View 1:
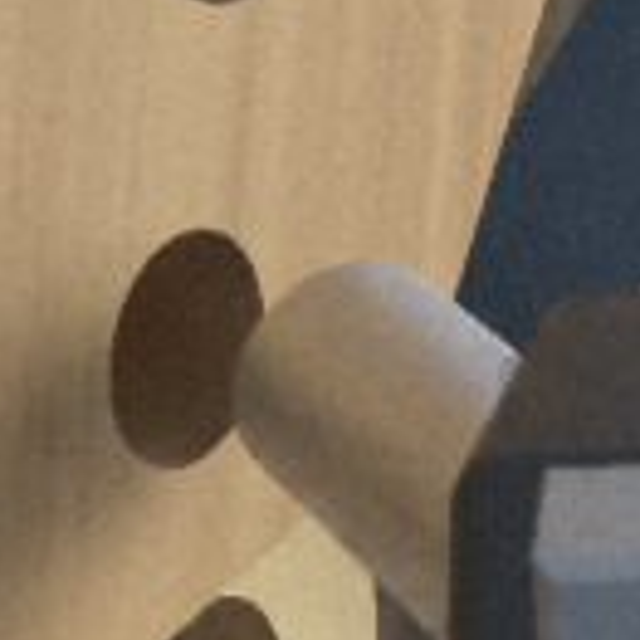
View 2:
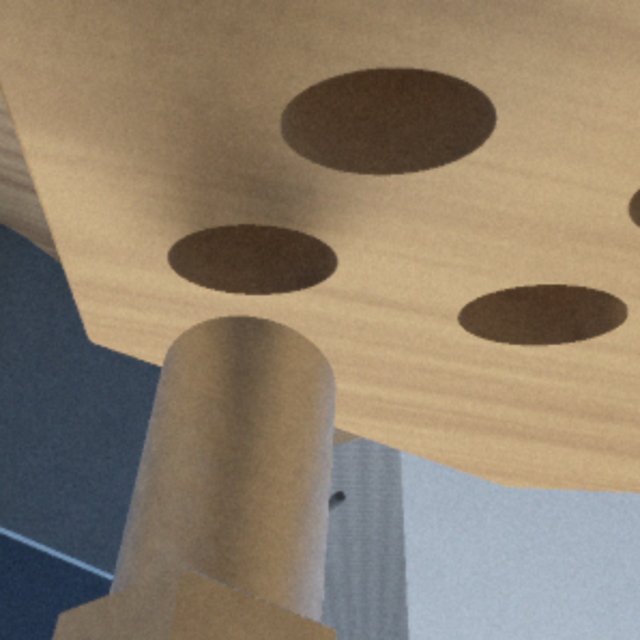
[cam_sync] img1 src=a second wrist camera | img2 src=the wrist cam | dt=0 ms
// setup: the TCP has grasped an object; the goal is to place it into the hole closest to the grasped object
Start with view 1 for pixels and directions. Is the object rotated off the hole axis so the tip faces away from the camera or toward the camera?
away
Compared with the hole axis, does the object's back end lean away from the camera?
no
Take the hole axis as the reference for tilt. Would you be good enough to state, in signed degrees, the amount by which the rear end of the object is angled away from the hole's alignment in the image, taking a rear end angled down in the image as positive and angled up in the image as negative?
+19°
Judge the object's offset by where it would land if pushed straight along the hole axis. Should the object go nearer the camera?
Yes
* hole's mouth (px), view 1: (189, 349)
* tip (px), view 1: (343, 371)
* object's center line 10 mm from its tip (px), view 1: (415, 436)
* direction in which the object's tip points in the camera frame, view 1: [-0.59, -0.38, 0.71]
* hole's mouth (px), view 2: (252, 261)
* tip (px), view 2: (248, 382)
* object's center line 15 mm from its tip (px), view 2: (230, 502)
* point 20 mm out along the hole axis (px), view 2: (248, 458)
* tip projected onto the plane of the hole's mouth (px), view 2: (250, 266)
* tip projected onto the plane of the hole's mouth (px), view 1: (200, 343)
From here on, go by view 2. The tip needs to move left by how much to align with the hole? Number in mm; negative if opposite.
-0.2
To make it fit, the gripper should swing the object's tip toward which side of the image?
Left
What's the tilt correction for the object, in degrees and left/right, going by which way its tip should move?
5° left
